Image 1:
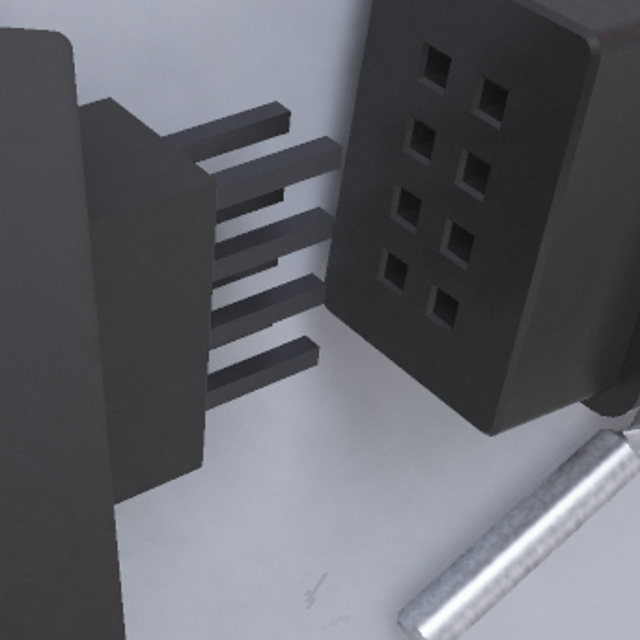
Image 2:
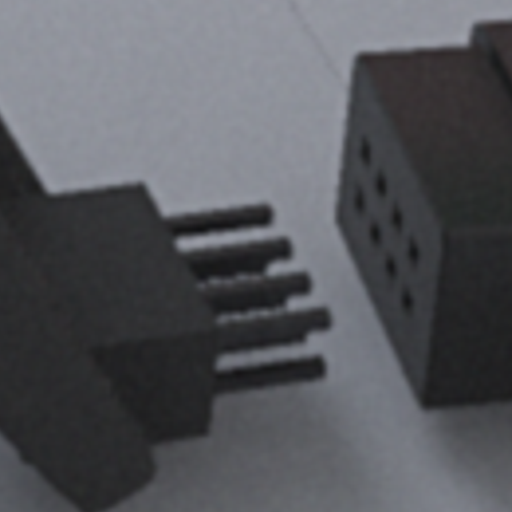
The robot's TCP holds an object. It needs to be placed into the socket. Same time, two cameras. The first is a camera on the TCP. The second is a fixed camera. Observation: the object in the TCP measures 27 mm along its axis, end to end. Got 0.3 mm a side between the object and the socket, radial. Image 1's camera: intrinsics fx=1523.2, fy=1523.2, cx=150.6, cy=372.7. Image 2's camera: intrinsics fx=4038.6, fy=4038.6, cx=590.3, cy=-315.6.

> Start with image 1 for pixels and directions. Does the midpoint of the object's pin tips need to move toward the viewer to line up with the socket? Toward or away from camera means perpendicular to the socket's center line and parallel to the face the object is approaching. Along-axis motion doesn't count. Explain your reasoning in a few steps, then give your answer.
Image 1: tip at [297, 236], socket at [438, 192]
Image 2: tip at [297, 289], socket at [385, 228]
Let g be the gap along the axis, d the offset away from image 1's camera, and s the offset downward in image 1
s ≈ 0.2 mm
In image 1 it looks 9.4 mm out along the axis: 0.75 g + 0.66 d = 9.4
In image 2 it looks 4.6 mm across the axis (down is positive): 1.0 d - 0.03 s = 4.6
Solving: g = 8.5 mm, d = 4.6 mm
=> Yes

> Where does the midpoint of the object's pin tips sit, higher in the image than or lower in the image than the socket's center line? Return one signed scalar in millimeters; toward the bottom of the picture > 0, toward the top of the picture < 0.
0.2

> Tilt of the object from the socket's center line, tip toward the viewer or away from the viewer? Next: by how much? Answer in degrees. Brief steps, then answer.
Tip at [297, 236]
10 mm back along its center line: [170, 283]
If it were straight, that would be at [171, 273]
The difference has a component of 4.0 px away from the viewer
At about 8.27 px/mm, that's 4.0 / 8.27 = 0.5 mm
Its back end leans asin(0.5 / 10) = 3° that way, so its tip points toward the viewer
=> 3 degrees toward

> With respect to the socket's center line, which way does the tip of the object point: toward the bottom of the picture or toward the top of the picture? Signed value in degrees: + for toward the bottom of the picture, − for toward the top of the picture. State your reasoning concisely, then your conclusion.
Tip at [297, 236]
10 mm back along its center line: [170, 283]
If it were straight, that would be at [171, 273]
The difference has a component of 9.1 px toward the bottom of the picture
At about 16.15 px/mm, that's 9.1 / 16.15 = 0.6 mm
Its back end leans asin(0.6 / 10) = 3° that way, so its tip points toward the top of the picture
=> -3
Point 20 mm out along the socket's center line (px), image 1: [186, 265]
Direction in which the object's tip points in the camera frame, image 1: [0.84, -0.33, 0.44]
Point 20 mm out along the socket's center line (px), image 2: [160, 247]
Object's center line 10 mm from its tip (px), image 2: [185, 305]
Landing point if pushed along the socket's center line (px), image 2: [391, 280]
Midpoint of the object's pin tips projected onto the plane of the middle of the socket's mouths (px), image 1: [395, 208]
